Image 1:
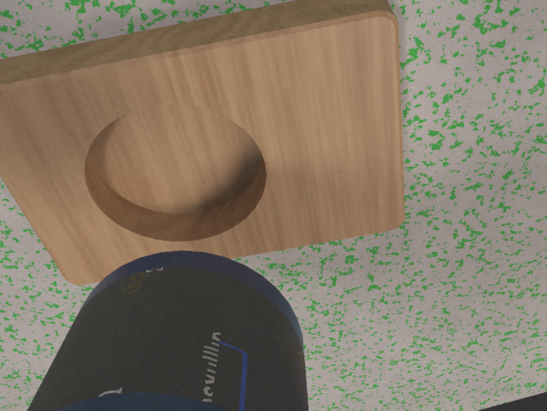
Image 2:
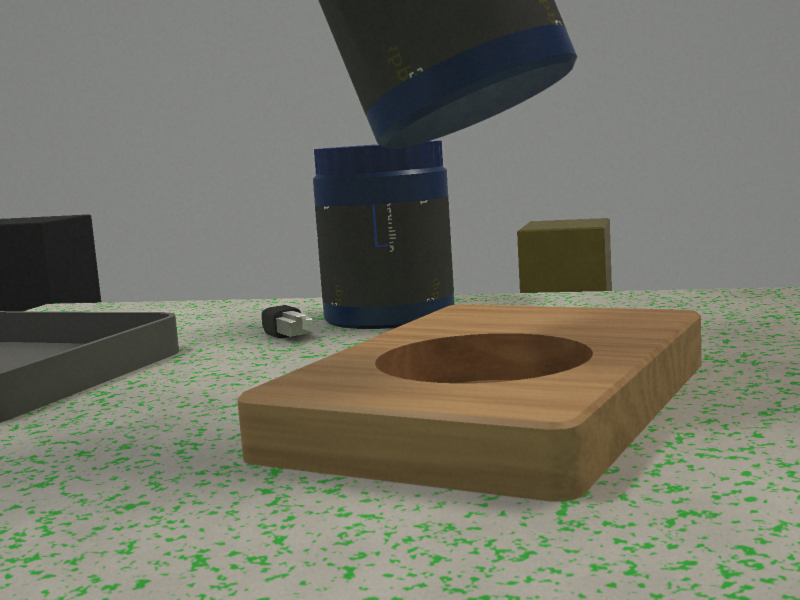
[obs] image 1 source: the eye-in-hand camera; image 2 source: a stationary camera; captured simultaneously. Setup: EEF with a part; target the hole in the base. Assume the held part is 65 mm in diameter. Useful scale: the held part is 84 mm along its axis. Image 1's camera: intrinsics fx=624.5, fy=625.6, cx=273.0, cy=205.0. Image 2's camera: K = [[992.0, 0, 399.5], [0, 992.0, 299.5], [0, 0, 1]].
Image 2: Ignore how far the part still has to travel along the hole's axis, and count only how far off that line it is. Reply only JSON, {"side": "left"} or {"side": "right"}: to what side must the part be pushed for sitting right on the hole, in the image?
{"side": "left"}

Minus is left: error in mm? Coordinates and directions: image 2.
2.8 mm

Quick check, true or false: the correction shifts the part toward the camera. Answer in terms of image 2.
True

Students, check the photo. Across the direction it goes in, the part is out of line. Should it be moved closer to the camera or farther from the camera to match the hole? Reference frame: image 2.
Closer

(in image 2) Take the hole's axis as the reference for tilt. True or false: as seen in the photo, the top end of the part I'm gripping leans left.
True

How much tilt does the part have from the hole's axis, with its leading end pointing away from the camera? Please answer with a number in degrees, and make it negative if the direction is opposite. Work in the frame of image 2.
-8

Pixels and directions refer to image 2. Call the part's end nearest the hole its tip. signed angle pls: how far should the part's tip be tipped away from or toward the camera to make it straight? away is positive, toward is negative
+8°
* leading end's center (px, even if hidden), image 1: [190, 348]
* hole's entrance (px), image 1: [177, 179]
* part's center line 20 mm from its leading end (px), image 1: [180, 395]
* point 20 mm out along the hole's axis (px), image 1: [175, 216]
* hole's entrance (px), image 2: [482, 355]
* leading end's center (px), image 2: [478, 107]
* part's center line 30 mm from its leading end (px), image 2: [441, 16]
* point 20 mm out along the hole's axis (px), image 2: [479, 292]
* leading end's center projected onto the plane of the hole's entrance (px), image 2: [491, 351]
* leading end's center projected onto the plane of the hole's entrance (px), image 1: [193, 177]

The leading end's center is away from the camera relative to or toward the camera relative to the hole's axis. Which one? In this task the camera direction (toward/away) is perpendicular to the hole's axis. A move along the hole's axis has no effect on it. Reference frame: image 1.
toward
